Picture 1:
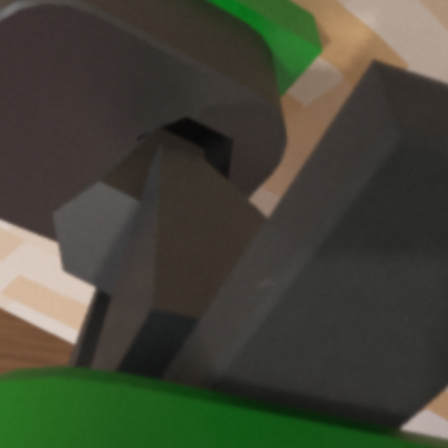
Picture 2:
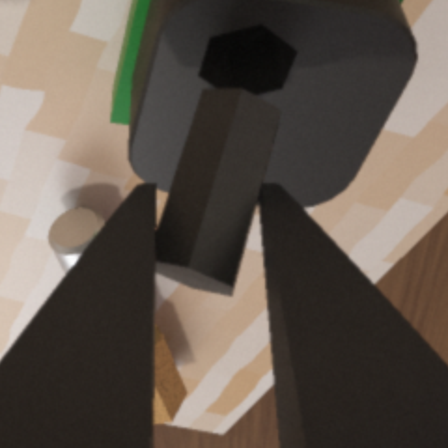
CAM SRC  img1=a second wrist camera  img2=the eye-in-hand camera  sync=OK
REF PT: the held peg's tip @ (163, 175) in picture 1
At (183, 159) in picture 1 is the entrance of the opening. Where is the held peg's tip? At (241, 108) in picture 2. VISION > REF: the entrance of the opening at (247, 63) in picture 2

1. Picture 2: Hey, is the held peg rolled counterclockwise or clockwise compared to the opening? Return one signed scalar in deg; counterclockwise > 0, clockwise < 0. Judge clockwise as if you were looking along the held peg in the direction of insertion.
12
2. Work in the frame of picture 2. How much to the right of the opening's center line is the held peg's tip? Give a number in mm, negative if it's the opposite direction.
-1.9
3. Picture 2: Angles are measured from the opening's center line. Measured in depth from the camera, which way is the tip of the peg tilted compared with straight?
Toward the camera
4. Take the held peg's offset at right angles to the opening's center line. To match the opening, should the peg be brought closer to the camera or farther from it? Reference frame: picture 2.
Closer
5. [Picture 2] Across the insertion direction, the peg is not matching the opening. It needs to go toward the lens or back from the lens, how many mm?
Toward the lens, 3.8 mm.
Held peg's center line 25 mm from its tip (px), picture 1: (118, 229)
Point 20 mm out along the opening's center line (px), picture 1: (187, 249)
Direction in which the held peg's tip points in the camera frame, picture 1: [0.25, -0.36, 0.90]
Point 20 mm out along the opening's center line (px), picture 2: (258, 150)
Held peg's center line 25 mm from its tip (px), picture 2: (198, 251)
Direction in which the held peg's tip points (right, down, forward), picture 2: [0.31, -0.84, 0.45]
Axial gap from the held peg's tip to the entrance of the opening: 6.7 mm
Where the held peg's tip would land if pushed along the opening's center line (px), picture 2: (238, 81)
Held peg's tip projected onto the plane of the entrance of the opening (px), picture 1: (163, 147)
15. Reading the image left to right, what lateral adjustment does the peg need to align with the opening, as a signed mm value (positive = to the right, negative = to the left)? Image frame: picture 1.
+3.3 mm
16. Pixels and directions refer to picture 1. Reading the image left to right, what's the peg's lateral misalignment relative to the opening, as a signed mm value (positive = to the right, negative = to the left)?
-3.3 mm
